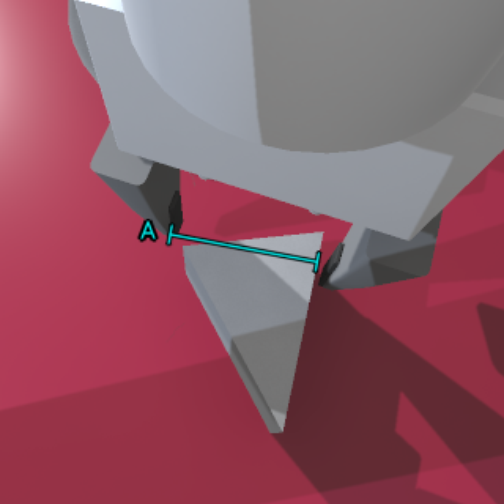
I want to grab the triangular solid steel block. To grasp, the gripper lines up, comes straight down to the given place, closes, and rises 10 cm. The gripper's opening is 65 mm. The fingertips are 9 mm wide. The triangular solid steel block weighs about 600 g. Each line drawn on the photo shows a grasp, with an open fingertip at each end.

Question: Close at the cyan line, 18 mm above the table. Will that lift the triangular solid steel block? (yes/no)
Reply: no
